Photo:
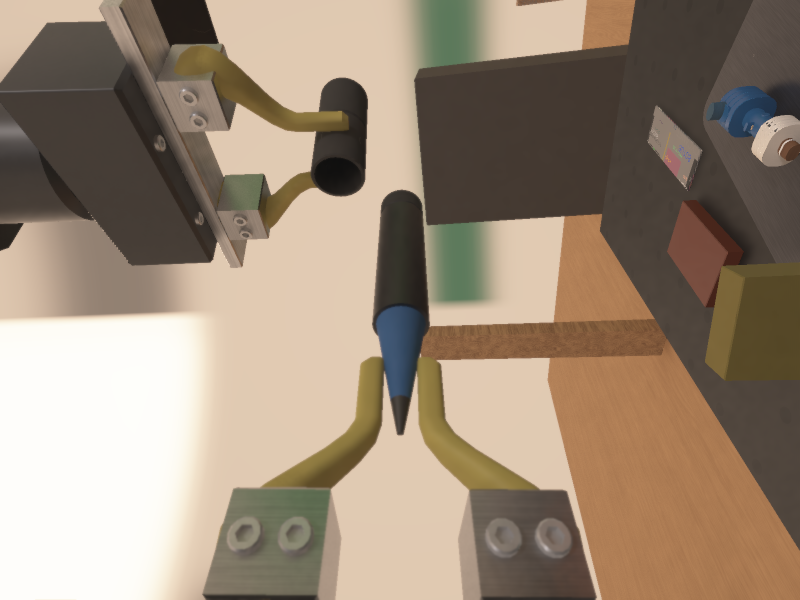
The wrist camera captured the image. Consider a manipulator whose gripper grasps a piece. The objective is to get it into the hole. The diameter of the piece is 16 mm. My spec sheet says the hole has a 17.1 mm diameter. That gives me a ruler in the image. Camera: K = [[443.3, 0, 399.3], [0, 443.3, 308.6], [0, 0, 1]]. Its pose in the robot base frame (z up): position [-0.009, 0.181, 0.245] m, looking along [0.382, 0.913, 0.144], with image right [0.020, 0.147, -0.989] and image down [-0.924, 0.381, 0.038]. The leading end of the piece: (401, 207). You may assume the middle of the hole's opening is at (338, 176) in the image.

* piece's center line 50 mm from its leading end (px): (401, 290)
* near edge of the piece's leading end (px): (403, 190)
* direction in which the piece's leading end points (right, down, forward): [0.01, -0.67, 0.74]
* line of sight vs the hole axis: 40.7 degrees
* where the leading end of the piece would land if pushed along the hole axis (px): (401, 204)
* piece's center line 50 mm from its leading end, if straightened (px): (405, 317)
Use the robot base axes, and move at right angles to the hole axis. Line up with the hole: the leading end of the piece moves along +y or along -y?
-y
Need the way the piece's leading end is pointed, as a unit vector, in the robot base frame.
[0.90, 0.42, 0.07]
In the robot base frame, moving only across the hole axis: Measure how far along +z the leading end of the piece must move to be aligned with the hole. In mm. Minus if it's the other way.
20.8
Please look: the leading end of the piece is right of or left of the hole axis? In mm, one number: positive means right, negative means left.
24.0
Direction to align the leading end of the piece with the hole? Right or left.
left
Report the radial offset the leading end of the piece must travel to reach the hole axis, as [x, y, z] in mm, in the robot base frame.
[1.6, -16.8, 20.8]
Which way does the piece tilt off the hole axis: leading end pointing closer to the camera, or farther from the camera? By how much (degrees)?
farther, 14.7 degrees
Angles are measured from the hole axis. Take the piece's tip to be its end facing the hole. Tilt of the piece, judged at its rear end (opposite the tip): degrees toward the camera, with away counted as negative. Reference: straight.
14.7°
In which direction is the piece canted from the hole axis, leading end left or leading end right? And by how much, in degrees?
right, 2.5 degrees
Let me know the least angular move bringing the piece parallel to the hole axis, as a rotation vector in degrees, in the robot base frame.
[1, 1, -15]
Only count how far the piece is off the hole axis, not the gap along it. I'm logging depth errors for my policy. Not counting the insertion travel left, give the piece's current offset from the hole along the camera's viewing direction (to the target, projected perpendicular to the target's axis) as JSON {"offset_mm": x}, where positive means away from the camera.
{"offset_mm": 12.0}
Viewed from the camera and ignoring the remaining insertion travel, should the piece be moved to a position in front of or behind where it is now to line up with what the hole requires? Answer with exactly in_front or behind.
in_front
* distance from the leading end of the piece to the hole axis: 26.8 mm
